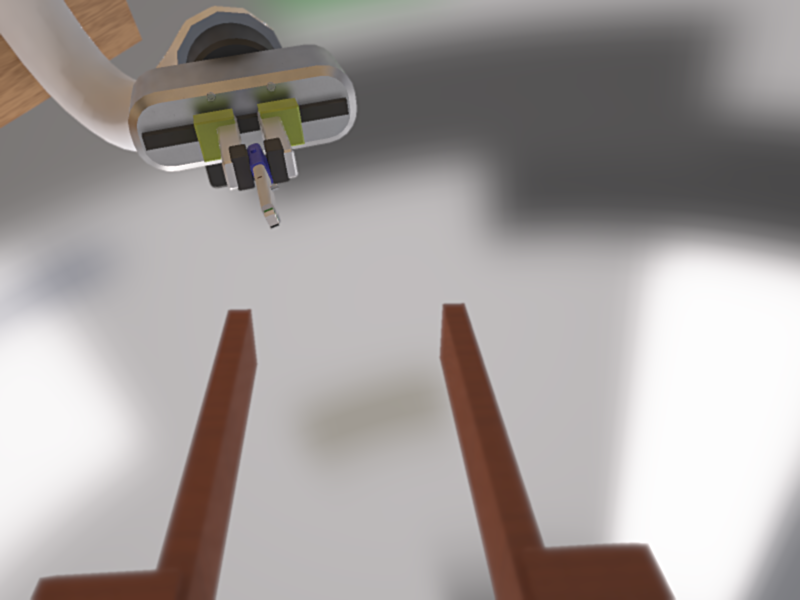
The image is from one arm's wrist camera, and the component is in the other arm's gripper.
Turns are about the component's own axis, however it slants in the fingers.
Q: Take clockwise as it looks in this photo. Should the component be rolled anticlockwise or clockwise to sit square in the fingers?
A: Clockwise
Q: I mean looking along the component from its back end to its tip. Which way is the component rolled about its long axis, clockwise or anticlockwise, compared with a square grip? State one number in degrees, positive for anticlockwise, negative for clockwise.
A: -12
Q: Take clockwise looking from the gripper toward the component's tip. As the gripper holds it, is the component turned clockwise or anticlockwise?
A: Clockwise
